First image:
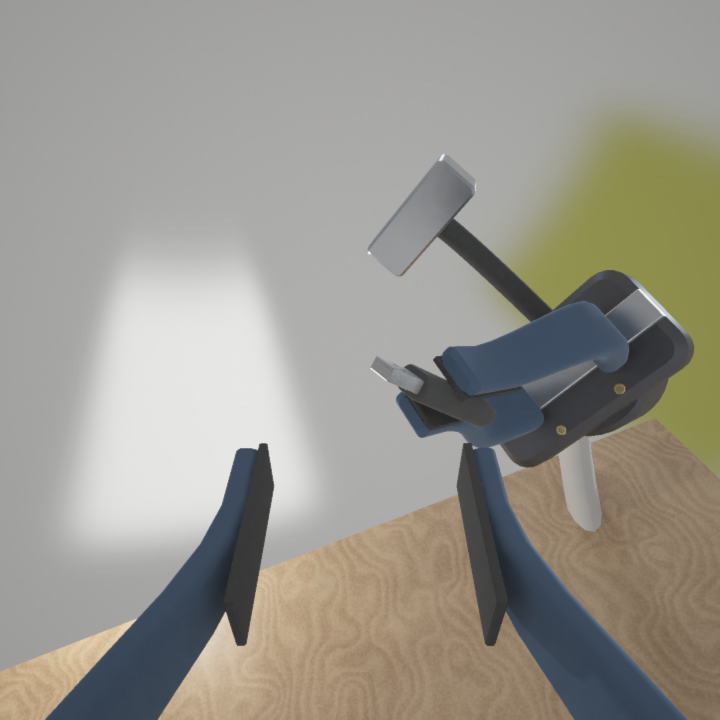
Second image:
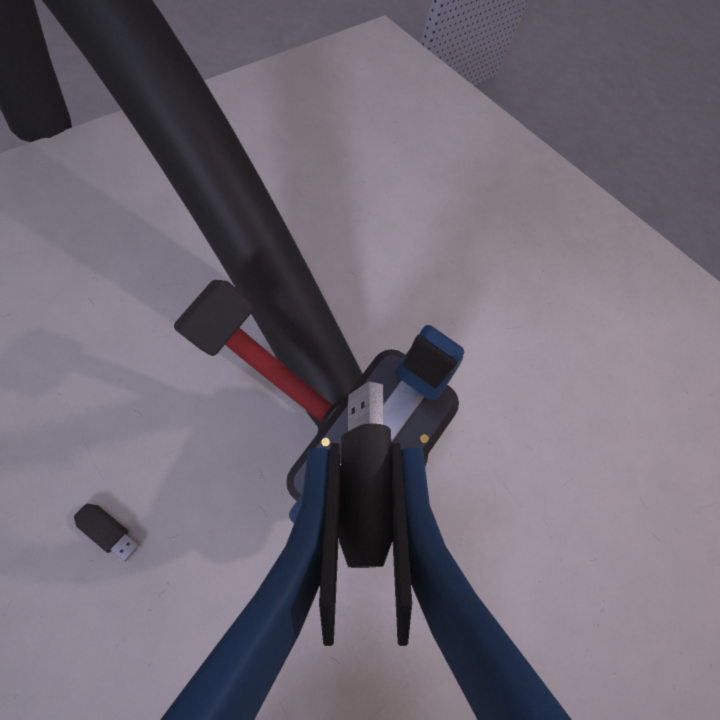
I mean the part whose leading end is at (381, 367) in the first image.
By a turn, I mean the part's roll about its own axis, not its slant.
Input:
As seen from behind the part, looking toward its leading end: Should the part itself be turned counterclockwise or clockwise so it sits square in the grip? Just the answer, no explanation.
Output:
counterclockwise
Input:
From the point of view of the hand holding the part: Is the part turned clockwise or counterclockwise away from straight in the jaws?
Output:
clockwise
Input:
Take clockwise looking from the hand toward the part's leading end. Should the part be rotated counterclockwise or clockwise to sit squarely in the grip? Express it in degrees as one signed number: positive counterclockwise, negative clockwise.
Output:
29
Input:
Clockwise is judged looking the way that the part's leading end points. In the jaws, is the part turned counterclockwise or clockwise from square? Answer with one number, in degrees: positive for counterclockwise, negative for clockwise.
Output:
-29
